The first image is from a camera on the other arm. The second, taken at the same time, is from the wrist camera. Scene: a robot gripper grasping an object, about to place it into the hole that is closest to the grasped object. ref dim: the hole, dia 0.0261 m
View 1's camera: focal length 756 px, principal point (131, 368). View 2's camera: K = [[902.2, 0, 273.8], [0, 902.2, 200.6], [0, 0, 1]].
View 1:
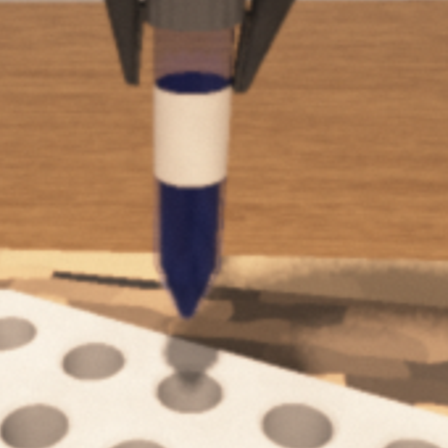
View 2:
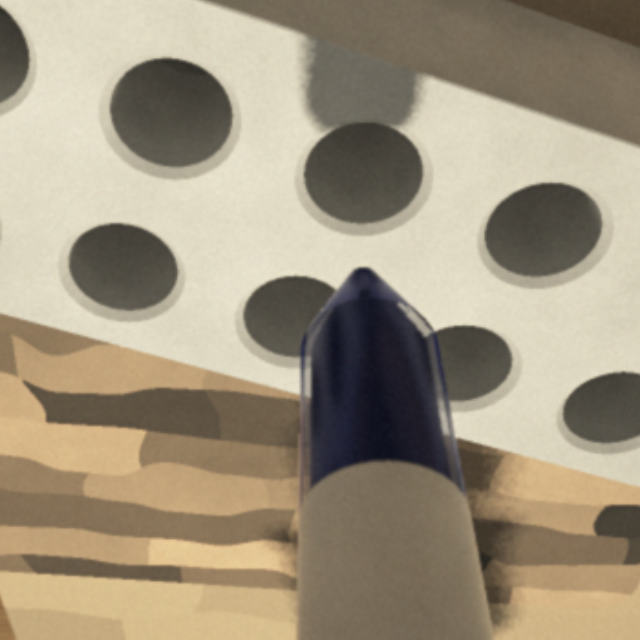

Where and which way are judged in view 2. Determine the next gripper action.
Shift the object 1.8 mm right. Then guide it straight in.
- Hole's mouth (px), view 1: (189, 388)
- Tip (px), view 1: (186, 315)
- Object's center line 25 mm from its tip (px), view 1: (188, 253)
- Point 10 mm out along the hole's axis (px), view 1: (190, 368)
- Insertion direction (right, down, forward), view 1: [0.03, 0.77, 0.63]
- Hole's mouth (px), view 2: (363, 179)
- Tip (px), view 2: (363, 279)
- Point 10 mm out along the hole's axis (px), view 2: (366, 205)
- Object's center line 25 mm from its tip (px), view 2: (370, 371)
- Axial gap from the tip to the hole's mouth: 34.5 mm
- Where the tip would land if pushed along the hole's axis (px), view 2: (355, 180)
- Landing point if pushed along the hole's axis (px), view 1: (185, 388)
